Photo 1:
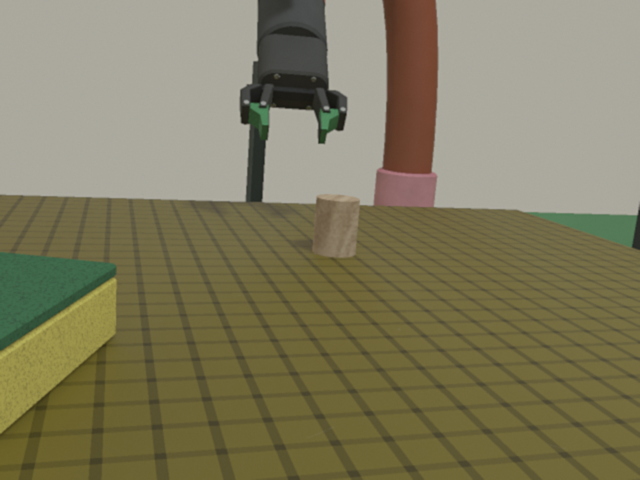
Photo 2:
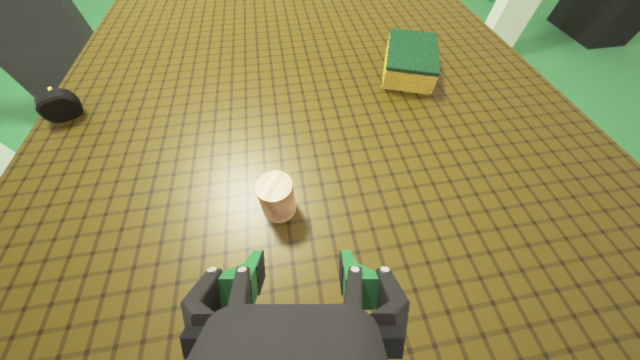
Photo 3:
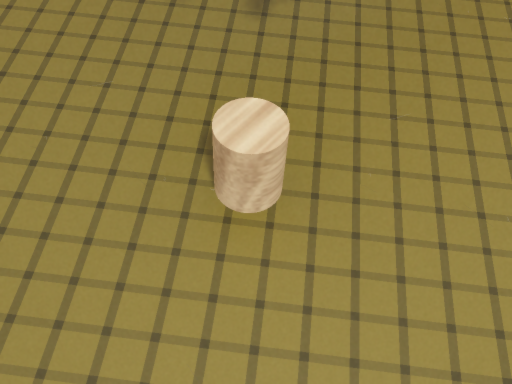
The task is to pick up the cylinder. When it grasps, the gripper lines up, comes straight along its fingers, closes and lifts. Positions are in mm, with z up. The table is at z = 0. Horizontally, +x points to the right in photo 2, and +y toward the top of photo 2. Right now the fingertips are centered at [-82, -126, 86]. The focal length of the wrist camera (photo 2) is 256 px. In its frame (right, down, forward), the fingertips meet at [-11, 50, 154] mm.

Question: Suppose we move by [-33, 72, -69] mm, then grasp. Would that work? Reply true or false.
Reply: true

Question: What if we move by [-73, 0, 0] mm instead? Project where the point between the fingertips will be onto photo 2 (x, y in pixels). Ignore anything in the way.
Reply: [180, 263]
